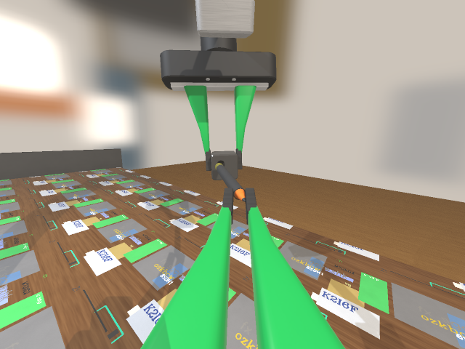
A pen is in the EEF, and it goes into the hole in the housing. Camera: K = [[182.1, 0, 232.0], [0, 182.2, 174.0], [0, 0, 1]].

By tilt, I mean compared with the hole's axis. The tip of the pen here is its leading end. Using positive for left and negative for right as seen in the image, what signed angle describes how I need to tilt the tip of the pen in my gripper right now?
-8.4°

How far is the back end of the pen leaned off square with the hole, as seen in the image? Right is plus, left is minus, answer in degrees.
8.4°

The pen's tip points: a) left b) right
a

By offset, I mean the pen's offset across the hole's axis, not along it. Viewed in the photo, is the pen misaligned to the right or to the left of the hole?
Left

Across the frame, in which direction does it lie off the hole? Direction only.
left
